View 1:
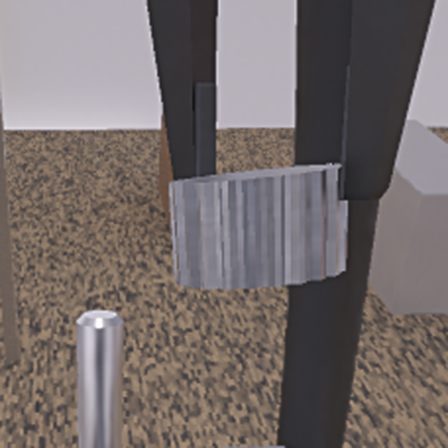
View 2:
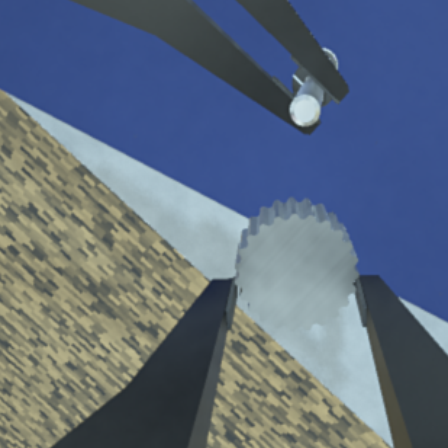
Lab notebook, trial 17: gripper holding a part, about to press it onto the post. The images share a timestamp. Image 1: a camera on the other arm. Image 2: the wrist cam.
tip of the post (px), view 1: (100, 314)
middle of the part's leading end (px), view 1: (258, 273)
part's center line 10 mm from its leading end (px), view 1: (257, 211)
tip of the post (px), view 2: (304, 111)
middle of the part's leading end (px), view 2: (294, 252)
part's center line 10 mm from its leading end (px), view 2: (296, 266)
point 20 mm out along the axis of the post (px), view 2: (299, 124)
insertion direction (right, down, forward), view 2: [0.04, -0.41, 0.91]
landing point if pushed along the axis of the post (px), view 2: (294, 250)
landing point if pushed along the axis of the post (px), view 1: (257, 284)
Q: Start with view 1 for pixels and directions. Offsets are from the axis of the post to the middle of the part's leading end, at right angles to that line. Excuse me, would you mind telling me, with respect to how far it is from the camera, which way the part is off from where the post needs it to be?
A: Too far from the camera
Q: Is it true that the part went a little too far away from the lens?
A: Yes
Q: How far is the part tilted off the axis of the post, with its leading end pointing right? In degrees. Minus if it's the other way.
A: 6
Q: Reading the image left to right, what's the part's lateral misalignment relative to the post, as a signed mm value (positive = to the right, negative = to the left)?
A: +24.5 mm
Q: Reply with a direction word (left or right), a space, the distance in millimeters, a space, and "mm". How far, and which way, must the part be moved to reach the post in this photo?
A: left 24.5 mm
